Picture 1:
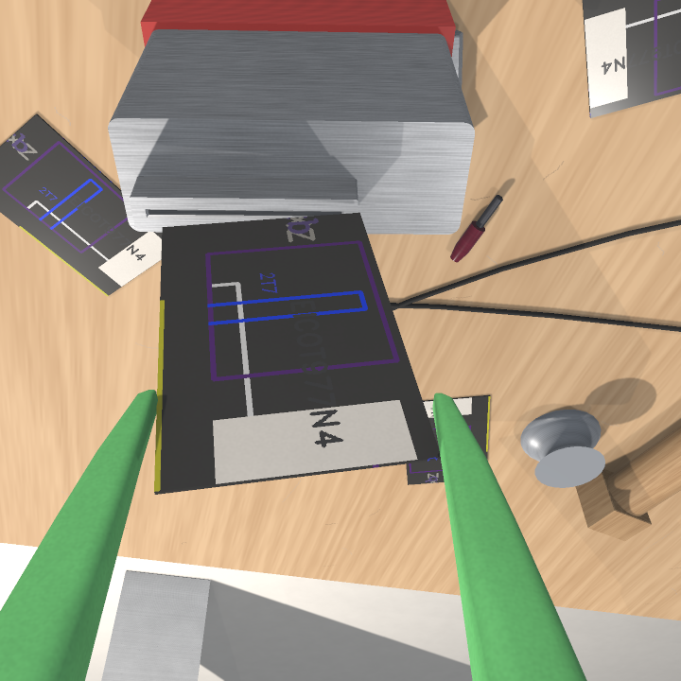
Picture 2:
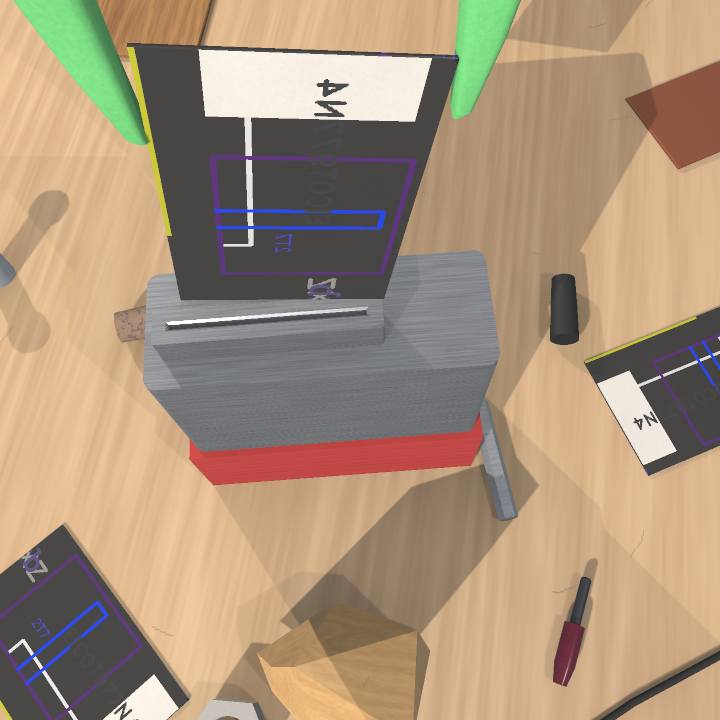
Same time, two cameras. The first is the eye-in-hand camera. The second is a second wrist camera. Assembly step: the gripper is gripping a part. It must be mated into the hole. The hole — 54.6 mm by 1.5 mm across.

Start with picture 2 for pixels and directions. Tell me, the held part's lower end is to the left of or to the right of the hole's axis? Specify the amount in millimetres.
Right, 6 mm

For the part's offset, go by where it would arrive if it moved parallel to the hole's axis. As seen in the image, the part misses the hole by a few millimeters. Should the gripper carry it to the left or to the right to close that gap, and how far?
To the left, 6 mm

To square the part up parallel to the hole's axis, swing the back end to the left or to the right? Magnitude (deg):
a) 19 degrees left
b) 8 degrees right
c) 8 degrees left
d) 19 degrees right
c

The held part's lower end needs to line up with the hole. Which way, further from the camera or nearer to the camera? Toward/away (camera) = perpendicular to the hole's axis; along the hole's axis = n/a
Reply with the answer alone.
Nearer
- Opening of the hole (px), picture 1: (245, 214)
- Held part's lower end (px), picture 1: (262, 220)
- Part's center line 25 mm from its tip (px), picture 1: (271, 276)
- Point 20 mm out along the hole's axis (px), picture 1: (238, 257)
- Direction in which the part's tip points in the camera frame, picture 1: [-0.16, -0.68, 0.72]
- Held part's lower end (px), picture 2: (284, 298)
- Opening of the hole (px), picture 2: (267, 318)
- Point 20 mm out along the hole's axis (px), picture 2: (255, 284)
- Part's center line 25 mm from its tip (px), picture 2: (286, 248)
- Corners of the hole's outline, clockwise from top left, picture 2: (170, 323), (363, 309), (363, 314), (170, 328)
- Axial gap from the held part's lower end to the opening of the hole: 7 mm
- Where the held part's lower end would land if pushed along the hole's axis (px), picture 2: (287, 309)
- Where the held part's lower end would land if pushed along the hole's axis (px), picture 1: (264, 207)
